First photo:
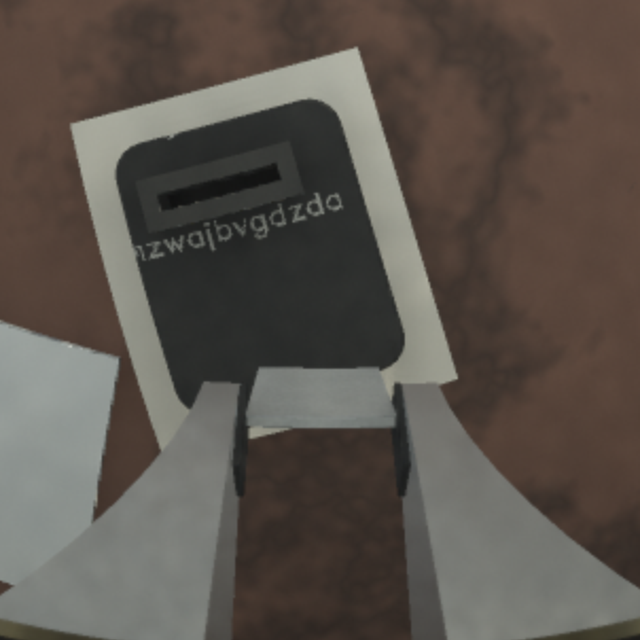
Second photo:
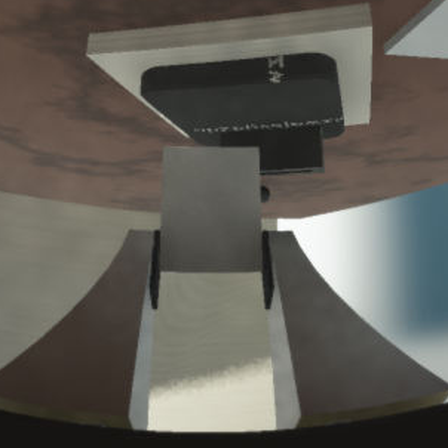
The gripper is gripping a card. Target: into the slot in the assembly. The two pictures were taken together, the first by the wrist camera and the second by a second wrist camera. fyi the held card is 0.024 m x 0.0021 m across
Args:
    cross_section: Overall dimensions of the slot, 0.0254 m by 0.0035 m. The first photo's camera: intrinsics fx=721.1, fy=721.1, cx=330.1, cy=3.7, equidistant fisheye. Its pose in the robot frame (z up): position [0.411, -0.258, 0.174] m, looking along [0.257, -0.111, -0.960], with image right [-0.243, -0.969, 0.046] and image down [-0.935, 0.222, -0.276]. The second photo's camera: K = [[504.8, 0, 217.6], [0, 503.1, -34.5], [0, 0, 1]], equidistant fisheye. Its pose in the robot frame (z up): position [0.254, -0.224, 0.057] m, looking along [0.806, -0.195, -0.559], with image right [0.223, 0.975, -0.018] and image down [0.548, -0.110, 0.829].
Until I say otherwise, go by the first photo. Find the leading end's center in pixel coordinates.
(318,372)

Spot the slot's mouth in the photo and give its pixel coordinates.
(218,187)

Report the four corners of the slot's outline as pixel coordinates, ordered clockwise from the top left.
(157,194), (276,163), (281,179), (161,211)

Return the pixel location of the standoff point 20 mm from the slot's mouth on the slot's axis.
(206,184)

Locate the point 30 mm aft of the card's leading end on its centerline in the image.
(320,419)

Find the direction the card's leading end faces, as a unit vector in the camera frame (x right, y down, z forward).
[-0.03, 0.24, 0.97]

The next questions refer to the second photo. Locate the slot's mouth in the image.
(273,173)

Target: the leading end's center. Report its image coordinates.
(211,147)

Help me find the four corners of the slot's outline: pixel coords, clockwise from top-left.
(233,174), (311,169), (312,171), (236,176)

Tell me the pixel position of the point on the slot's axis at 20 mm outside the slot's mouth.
(273,233)

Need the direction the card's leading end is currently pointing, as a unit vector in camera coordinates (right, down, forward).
[0.00, -0.81, 0.59]

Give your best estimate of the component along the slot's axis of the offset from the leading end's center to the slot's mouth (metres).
0.0004 m

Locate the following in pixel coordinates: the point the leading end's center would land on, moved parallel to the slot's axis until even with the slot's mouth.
(211,146)

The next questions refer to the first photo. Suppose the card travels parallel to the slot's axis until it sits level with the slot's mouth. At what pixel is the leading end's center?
(318,372)

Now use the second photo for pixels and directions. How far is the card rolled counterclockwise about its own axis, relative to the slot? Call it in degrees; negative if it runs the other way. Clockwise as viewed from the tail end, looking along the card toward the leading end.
-17

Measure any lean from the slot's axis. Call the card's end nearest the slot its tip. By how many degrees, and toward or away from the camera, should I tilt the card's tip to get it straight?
2 degrees, toward the camera.

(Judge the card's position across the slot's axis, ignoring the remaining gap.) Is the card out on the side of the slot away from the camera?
No

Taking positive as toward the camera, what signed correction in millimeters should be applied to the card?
-39.5 mm

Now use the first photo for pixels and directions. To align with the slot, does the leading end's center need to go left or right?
Left

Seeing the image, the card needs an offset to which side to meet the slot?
The left
